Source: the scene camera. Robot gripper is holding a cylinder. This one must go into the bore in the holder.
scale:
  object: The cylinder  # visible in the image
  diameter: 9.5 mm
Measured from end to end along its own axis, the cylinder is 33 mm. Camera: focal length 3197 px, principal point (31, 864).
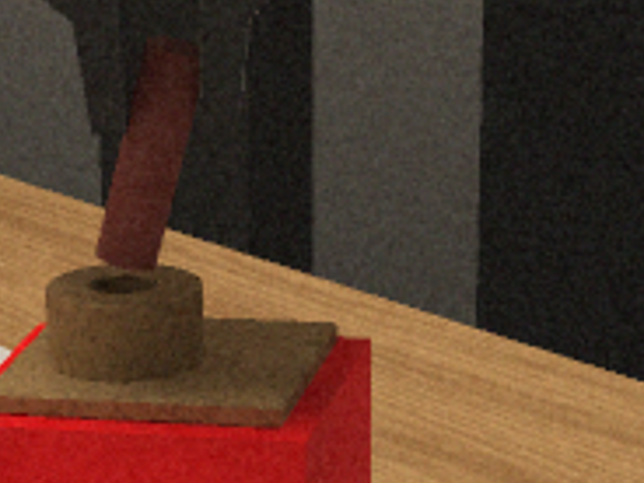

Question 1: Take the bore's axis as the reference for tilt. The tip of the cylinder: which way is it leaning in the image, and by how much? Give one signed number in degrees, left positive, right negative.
15°
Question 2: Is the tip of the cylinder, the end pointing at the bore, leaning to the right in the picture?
No
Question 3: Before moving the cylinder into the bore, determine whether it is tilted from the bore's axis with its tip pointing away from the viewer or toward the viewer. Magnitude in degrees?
2° away
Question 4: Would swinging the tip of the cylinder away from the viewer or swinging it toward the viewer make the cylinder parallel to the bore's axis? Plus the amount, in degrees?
2° toward
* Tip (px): (125, 260)
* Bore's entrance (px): (124, 283)
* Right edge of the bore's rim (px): (158, 282)
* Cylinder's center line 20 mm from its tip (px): (156, 133)
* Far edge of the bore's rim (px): (123, 274)
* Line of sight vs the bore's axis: 74°
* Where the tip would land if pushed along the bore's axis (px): (126, 285)
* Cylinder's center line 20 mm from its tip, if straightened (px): (122, 128)
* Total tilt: 15°
